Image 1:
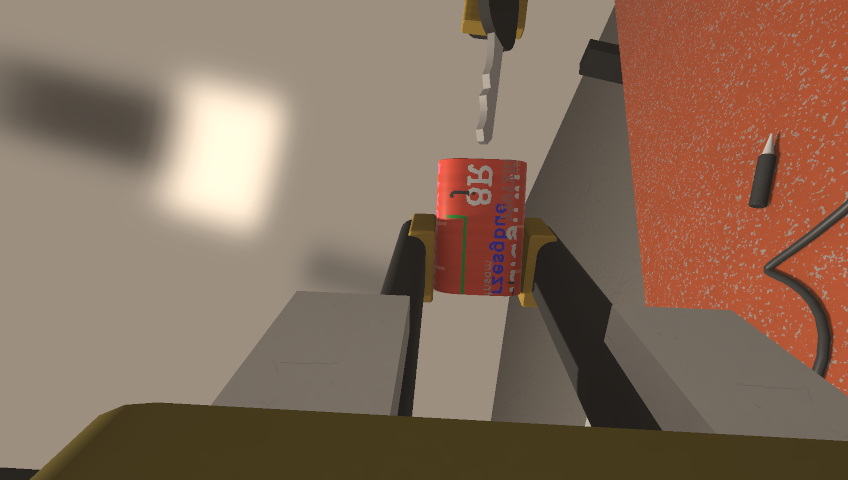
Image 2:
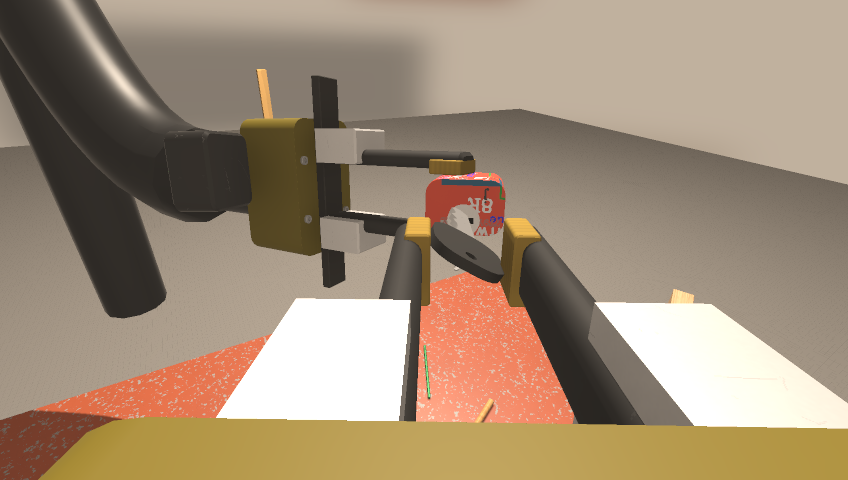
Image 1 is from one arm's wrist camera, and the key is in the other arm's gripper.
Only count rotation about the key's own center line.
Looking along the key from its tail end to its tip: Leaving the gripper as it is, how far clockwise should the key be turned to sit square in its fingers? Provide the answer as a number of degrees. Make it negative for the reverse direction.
-29
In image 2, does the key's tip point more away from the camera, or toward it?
away
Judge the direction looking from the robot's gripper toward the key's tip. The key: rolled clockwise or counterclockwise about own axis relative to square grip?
clockwise
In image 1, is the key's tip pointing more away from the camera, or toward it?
toward
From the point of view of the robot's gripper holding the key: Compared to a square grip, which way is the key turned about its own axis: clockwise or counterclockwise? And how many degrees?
clockwise, 29°
